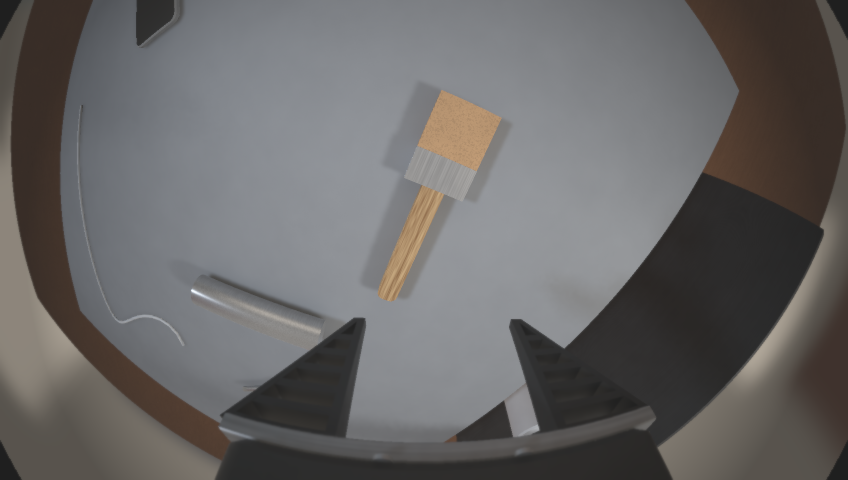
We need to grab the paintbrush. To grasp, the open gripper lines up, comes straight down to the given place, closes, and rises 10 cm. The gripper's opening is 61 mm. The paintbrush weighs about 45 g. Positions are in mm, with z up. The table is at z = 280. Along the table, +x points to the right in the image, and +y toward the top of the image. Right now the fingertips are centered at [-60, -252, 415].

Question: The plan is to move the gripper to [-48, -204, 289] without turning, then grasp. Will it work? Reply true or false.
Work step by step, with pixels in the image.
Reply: Open fingertips: [405, 156] and [485, 160]
Their height above the table: 9 mm
Way in: clear.
The fingers overlap it by 4 mm from their tips.
Width at the pads: 53 mm
Once gripped, the pads press on it about 20° from head-on.
Weight: about 45 g
Center of mass: [433, 187], 26 mm horizontally from the middle of where it's gripped
The pads can hold that.
Answer: true
